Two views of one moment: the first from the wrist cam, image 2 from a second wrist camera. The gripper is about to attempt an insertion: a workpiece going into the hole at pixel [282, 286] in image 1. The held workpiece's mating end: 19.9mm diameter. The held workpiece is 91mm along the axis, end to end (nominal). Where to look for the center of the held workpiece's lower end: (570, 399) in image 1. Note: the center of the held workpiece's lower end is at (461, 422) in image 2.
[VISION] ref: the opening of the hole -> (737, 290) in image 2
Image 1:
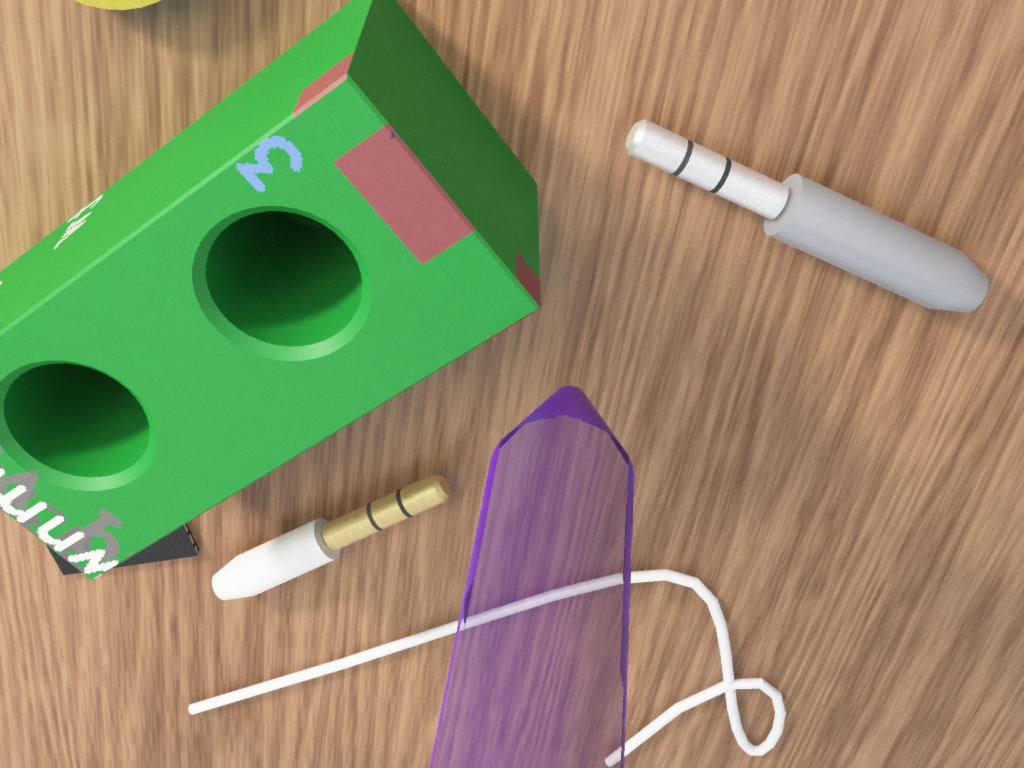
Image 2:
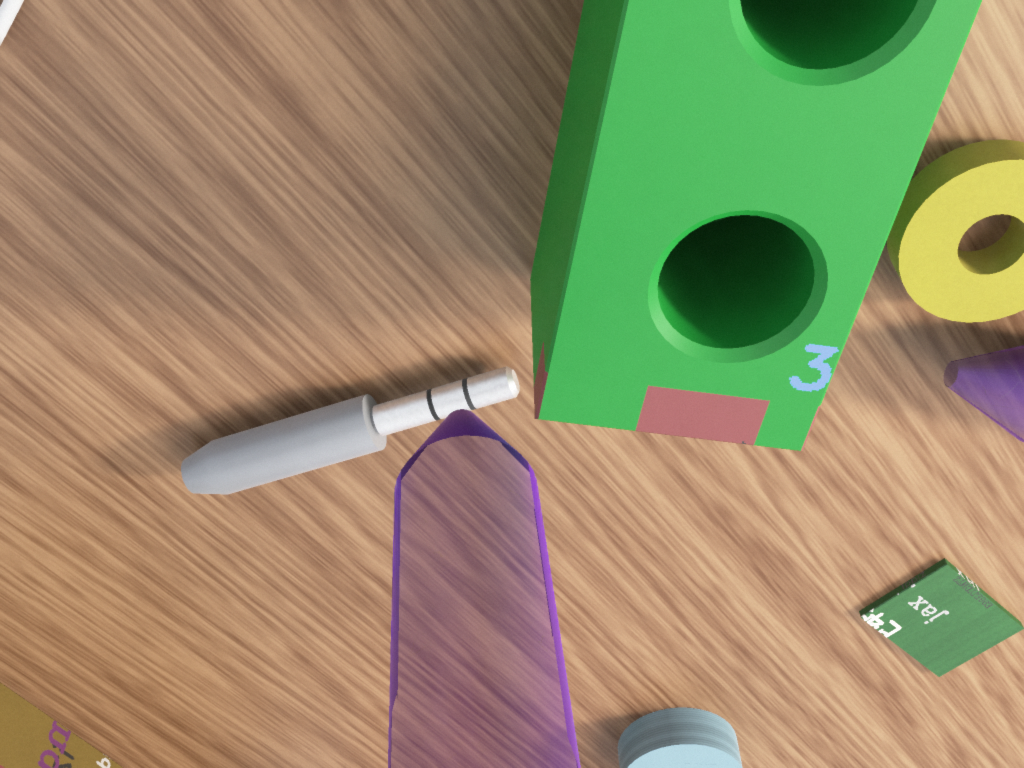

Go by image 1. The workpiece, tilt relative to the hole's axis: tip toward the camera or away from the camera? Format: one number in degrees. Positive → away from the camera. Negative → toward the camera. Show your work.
Tip at (570, 399)
50 mm back along its center line: (540, 658)
If it were straight, that would be at (586, 658)
The difference has a component of 6.4 px away from the camera
At about 6.12 px/mm, that's 6.4 / 6.12 = 1.0 mm
Its tail end leans asin(1.0 / 50) = 1° that way, so its tip points toward the camera
Answer: -1
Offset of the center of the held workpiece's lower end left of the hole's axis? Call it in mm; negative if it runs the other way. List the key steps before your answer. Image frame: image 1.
Tip at (570, 399), hole at (282, 286)
Gap along the axis ≈ 6.6 mm
Pushed straight in, it lands at (568, 373)
Its miss has a component of 294.2 px right
Scale that way ≈ 6.7 px/mm
Offset = 294.2 / 6.7 = 43.9 mm
Answer: -43.9
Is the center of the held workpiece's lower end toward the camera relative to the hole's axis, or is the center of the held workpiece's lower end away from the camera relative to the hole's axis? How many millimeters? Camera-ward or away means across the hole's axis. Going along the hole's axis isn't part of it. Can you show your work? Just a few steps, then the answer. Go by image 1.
Image 1: tip at (570, 399), hole at (282, 286)
Image 2: tip at (461, 422), hole at (737, 290)
Let g be the gap along the axis, d the offset away from image 1's camera, and s the offset to the right in image 1
s ≈ 43.9 mm
In image 1 it looks 2.1 mm out along the axis: 0.53 g + 0.82 d - 0.2 s = 2.1
In image 2 it looks 6.7 mm out along the axis: 0.55 g - 0.8 d + 0.24 s = 6.7
Solving: g = 6.4 mm, d = 9.2 mm
Answer: Away, 9.2 mm
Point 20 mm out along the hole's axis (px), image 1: (256, 363)
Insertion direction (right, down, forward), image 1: [0.01, -0.58, 0.82]
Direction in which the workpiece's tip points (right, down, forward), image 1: [0.11, -0.58, 0.81]
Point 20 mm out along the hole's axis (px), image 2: (762, 370)
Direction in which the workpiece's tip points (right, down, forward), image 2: [-0.07, -0.53, 0.85]
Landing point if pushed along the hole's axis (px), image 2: (463, 396)
